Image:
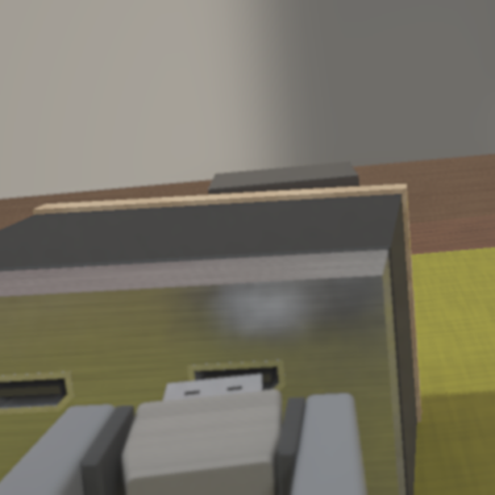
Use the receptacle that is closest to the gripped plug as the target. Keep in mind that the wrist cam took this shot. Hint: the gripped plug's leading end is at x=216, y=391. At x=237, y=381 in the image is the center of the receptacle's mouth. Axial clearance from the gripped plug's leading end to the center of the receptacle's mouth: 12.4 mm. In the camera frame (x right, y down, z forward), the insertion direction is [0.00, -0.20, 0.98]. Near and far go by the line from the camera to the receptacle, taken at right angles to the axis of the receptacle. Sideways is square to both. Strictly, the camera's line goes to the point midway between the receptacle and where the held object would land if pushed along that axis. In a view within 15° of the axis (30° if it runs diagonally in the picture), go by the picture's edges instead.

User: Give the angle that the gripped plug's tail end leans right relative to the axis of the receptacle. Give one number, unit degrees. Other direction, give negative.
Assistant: 11
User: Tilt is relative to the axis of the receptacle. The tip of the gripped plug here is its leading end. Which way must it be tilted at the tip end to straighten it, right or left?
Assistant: right
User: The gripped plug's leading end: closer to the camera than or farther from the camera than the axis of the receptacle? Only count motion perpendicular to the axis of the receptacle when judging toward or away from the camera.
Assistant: Closer
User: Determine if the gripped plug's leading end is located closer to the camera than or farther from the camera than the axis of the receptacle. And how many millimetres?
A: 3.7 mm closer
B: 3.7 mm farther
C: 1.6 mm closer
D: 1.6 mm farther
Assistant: A
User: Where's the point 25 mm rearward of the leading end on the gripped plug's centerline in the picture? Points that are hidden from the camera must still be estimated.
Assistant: x=204, y=481
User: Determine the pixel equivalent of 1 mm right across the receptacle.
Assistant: 5.8
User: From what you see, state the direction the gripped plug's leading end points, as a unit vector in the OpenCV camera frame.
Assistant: [-0.22, -0.19, 0.96]
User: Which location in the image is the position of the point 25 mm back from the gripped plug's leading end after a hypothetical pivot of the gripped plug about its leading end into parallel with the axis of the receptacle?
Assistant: x=158, y=484
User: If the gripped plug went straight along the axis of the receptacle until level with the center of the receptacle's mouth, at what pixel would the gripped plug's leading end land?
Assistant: x=236, y=358
